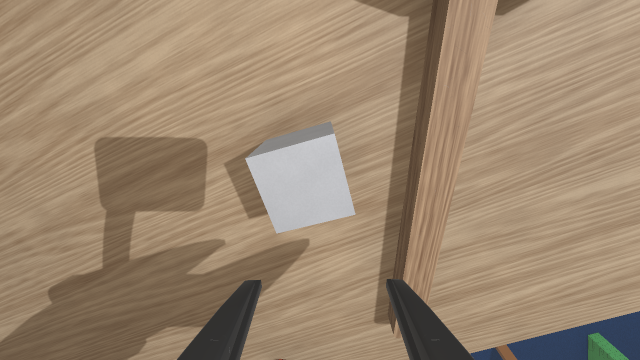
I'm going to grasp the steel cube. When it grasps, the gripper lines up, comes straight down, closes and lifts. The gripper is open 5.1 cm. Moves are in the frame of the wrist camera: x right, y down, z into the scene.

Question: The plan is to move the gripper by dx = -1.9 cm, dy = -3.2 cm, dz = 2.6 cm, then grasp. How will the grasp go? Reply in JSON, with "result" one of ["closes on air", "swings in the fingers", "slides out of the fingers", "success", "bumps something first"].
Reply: {"result": "bumps something first"}

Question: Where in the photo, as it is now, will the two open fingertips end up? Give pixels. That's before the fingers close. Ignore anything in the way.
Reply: (238, 200) and (334, 199)

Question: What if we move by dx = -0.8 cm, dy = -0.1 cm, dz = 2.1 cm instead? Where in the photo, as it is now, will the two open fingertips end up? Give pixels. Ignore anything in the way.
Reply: (256, 262) and (357, 261)

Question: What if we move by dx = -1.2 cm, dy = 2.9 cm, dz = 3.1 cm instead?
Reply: (253, 310) and (346, 310)

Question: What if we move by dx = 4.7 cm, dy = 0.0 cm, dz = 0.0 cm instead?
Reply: (374, 282) and (499, 282)

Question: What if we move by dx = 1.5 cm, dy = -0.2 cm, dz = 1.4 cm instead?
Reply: (301, 264) and (409, 264)

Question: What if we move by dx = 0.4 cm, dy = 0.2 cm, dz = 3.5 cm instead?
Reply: (284, 258) and (375, 257)
